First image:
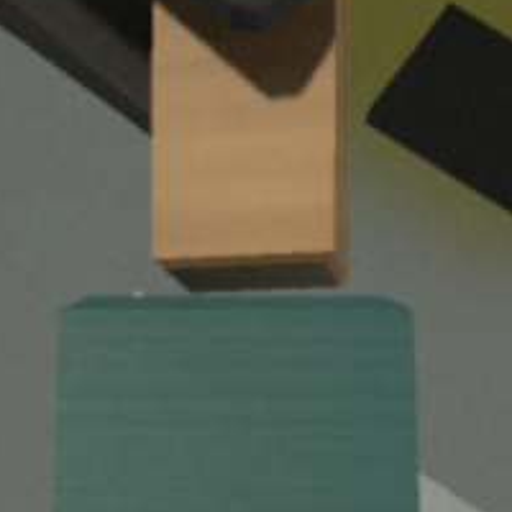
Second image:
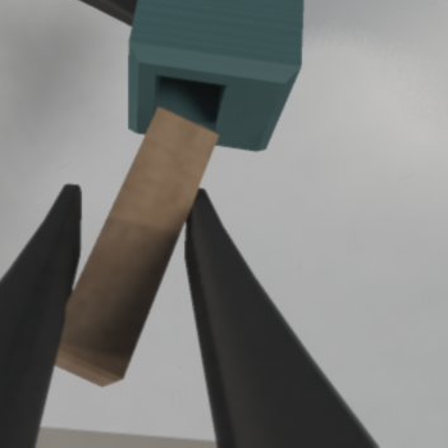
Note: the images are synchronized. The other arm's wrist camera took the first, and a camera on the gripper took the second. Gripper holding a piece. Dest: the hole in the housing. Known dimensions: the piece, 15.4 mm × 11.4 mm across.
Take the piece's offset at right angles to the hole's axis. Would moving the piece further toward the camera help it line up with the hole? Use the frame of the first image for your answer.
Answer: No
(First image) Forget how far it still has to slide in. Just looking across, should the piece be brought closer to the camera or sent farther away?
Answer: farther away
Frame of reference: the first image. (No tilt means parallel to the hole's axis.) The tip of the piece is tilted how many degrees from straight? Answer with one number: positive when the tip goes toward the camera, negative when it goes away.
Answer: -13°
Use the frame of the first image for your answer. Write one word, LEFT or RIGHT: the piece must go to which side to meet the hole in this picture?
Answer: LEFT
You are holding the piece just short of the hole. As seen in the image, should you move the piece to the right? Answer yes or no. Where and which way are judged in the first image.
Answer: No
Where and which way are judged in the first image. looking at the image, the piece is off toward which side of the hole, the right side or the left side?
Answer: the right side
